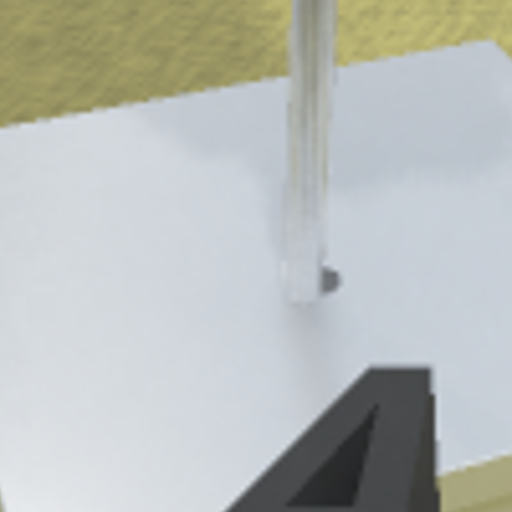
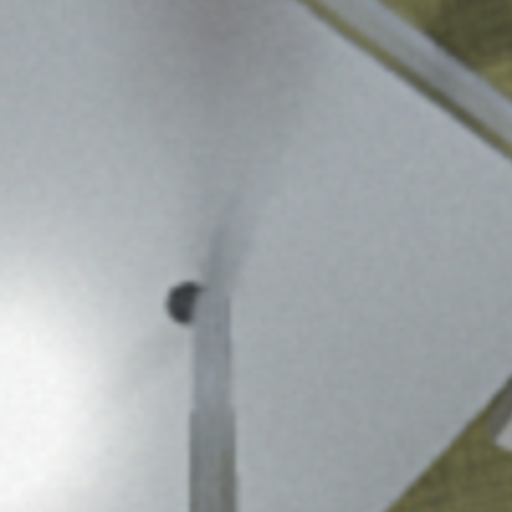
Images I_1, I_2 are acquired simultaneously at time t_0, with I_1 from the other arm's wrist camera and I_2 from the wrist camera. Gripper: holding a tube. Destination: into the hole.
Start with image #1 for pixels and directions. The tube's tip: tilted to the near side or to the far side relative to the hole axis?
Far side
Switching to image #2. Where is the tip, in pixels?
(211, 304)
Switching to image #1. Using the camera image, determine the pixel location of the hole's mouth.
(315, 281)
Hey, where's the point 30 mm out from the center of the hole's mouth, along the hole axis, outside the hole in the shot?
(301, 90)
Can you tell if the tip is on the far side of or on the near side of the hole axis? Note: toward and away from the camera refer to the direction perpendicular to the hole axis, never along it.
Near side
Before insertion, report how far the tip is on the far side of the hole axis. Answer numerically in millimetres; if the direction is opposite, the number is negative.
-2.8
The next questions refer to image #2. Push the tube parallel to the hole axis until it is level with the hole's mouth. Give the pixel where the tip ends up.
(211, 303)
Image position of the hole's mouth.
(188, 304)
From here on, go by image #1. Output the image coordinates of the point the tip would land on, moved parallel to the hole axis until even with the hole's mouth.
(302, 293)
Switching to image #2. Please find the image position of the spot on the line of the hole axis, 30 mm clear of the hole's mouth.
(185, 412)
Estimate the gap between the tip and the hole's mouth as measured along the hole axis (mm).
0.5 mm
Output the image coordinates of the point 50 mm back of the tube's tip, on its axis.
(212, 454)
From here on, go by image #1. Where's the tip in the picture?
(301, 290)
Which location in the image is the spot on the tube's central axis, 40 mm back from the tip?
(313, 37)
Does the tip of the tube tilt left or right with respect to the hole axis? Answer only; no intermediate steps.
Left
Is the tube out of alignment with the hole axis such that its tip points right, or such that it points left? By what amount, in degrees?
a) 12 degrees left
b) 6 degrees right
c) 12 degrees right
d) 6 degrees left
d
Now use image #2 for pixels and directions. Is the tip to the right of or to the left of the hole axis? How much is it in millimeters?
Right, 3.5 mm
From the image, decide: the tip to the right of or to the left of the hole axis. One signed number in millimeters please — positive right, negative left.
3.5
